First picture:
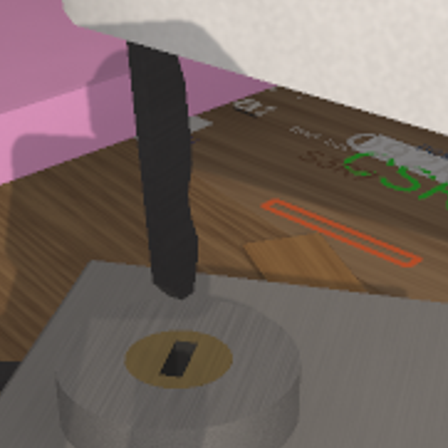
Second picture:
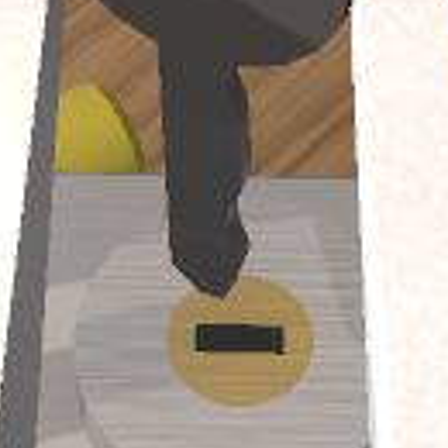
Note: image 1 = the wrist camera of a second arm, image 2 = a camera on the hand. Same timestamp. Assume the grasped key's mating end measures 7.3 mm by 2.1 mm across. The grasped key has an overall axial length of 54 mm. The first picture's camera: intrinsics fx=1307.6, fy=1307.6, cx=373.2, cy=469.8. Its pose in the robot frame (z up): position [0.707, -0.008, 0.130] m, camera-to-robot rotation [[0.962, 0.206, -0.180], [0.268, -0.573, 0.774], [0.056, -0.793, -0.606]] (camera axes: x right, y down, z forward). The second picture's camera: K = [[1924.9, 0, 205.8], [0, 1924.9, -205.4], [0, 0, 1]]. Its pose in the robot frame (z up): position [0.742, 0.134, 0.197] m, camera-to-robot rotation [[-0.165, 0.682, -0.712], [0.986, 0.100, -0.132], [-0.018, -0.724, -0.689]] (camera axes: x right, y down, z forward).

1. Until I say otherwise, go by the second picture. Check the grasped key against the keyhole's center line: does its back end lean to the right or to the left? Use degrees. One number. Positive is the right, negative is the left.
0

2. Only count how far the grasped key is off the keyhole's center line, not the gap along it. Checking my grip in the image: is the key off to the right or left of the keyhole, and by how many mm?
Left, 2 mm

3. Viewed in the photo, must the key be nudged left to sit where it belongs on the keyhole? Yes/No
No

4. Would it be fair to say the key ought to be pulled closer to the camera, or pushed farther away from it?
pushed

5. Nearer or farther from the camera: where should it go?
farther

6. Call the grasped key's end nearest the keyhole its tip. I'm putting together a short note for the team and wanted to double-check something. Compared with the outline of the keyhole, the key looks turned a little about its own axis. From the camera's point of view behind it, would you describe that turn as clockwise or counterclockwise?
Clockwise

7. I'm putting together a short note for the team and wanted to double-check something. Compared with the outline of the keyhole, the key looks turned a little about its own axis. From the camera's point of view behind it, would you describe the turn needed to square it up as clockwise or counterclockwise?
Counterclockwise

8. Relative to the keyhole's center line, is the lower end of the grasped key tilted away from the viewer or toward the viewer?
Toward

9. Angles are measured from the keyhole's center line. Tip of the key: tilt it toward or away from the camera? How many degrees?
Away, 3°

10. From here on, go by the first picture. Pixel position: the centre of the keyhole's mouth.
(178, 358)

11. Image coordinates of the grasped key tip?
(180, 294)

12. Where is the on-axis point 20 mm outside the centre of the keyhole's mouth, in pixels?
(172, 211)

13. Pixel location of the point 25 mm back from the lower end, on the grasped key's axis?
(161, 88)

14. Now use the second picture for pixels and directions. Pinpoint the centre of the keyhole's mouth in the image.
(240, 338)

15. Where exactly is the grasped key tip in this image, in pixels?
(215, 286)

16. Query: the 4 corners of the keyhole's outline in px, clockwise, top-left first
(195, 323), (285, 325), (284, 354), (194, 352)

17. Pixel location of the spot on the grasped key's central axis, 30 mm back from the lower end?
(207, 53)

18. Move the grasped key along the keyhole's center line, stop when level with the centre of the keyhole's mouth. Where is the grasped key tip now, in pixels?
(217, 349)

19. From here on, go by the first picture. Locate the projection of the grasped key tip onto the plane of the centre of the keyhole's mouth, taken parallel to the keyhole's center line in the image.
(183, 368)

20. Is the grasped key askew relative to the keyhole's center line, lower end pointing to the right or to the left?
Right

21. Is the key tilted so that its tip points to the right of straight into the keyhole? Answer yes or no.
yes

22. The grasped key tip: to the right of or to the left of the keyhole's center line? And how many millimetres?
Right, 1 mm
